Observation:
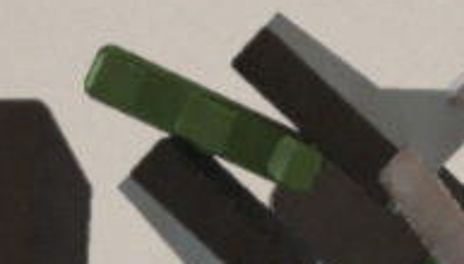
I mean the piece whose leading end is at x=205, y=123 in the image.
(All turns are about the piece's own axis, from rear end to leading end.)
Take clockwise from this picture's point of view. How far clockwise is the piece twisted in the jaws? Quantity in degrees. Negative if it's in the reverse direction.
-18
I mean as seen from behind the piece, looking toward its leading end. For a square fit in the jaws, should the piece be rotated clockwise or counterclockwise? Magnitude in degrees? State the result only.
18° counterclockwise
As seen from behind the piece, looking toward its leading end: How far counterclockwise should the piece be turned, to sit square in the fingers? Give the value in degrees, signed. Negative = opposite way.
18
